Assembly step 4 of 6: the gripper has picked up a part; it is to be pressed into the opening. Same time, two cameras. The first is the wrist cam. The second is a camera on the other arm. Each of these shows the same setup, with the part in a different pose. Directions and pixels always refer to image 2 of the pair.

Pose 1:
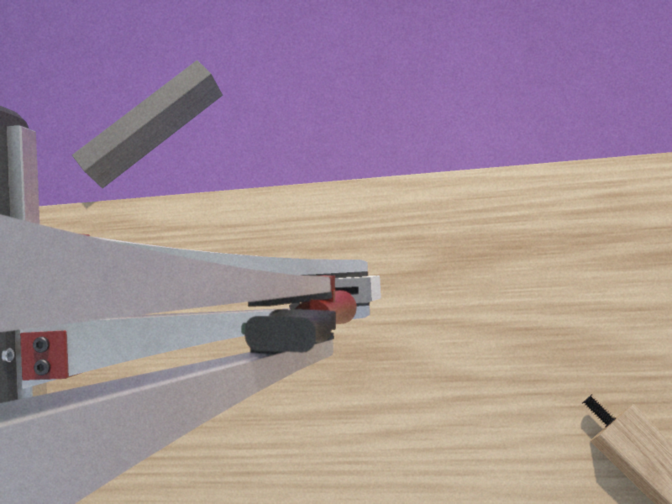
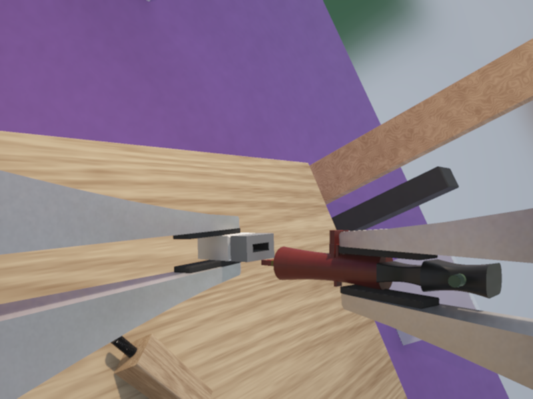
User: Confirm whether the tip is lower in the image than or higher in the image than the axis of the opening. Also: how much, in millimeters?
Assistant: lower, 4.6 mm
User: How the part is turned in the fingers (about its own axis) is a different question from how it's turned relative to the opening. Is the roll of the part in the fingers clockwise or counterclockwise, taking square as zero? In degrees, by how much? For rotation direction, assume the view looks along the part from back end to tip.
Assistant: clockwise, 4°
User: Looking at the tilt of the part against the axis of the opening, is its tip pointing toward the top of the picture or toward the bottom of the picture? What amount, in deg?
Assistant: up, 1°

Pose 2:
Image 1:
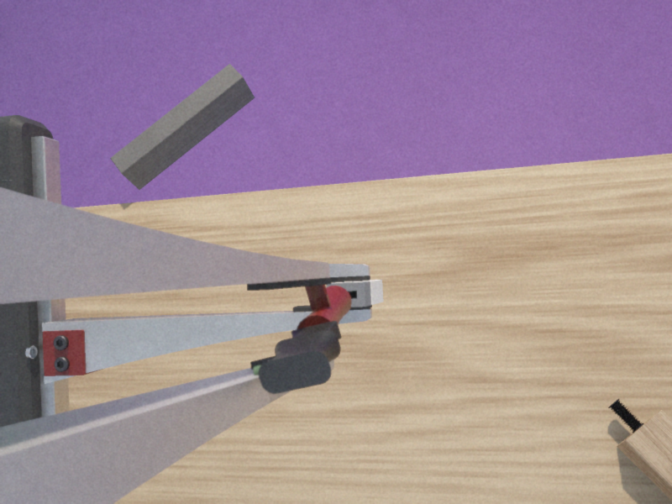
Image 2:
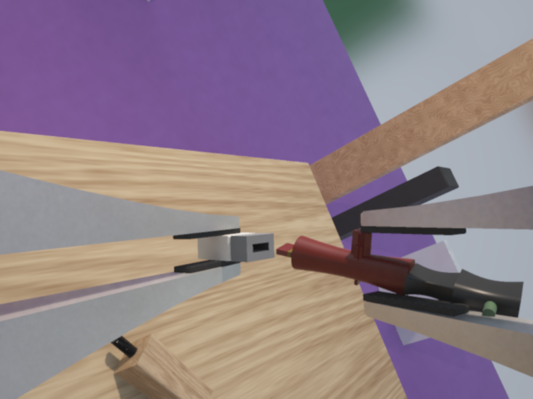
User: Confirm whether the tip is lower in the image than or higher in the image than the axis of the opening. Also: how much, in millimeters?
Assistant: lower, 0.1 mm
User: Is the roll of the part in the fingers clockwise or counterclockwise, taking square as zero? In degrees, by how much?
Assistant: counterclockwise, 11°
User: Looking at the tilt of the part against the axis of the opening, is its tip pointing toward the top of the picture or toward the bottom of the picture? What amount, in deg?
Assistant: up, 10°

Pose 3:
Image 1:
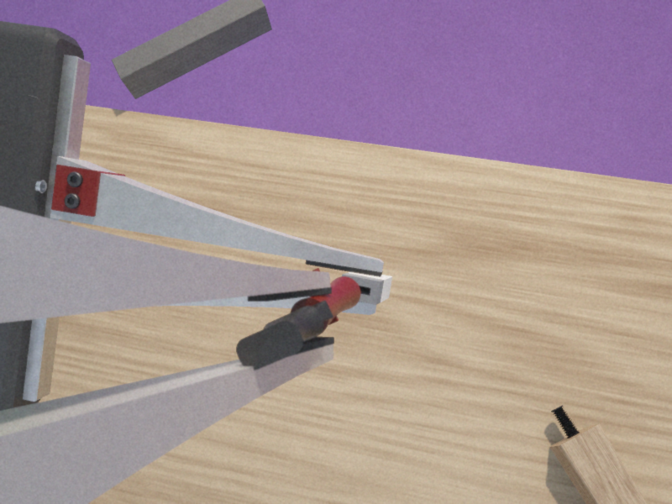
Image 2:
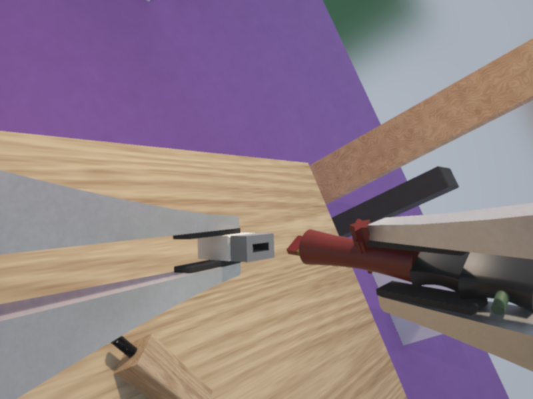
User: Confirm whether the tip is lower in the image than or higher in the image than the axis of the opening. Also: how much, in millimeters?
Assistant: higher, 1.2 mm
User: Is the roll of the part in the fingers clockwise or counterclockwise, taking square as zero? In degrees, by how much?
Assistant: counterclockwise, 21°
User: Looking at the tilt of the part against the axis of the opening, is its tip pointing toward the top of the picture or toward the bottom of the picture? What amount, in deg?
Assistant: up, 5°

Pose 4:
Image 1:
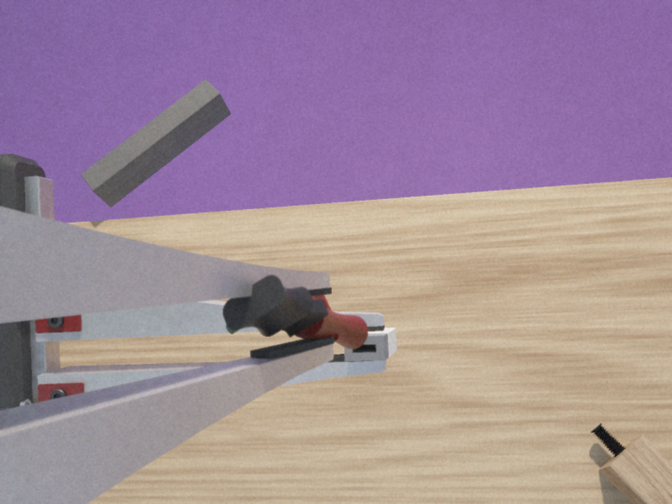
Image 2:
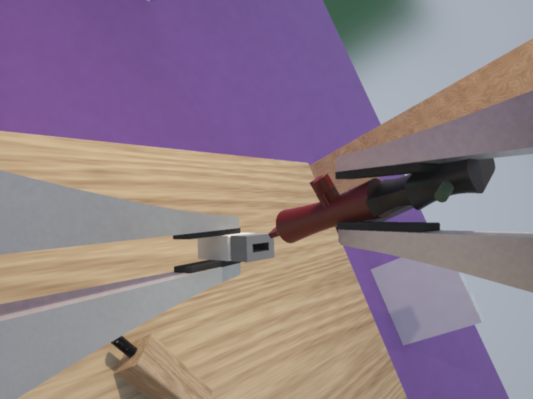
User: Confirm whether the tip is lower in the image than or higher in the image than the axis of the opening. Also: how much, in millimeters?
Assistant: higher, 5.5 mm
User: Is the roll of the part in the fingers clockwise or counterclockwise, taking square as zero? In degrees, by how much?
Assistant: counterclockwise, 28°
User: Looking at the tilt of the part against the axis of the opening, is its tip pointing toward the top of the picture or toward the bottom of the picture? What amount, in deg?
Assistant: down, 12°

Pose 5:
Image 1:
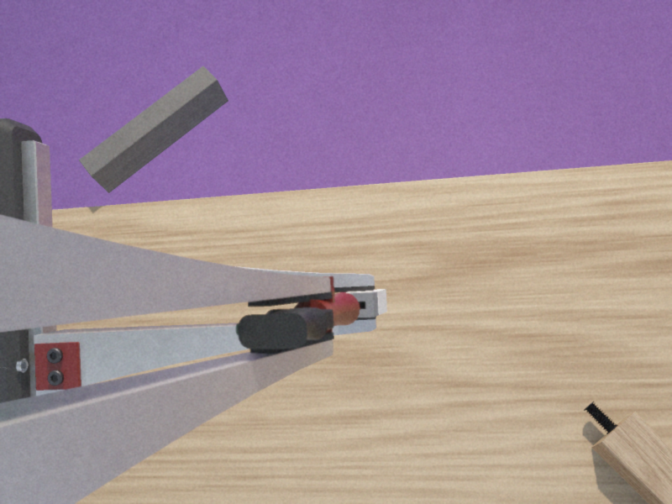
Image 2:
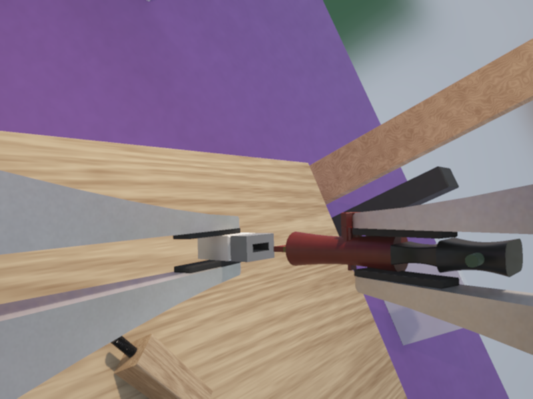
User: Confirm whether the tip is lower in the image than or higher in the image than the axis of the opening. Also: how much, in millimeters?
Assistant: 0.0 mm
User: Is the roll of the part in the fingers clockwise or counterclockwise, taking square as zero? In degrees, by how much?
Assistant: 0°
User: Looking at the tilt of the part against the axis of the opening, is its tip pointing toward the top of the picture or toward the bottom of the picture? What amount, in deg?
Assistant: 0°
